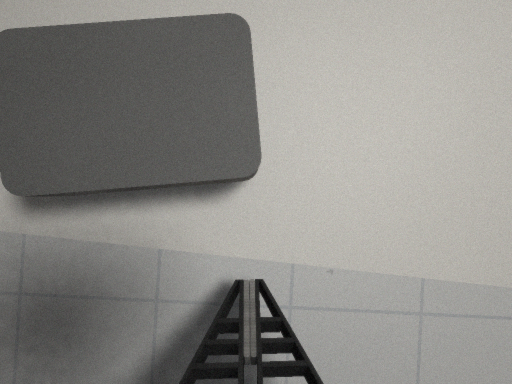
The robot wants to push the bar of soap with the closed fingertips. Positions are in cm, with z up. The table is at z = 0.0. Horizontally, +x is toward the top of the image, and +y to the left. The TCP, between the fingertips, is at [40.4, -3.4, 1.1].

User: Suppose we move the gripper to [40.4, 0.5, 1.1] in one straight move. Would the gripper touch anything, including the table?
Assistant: No.
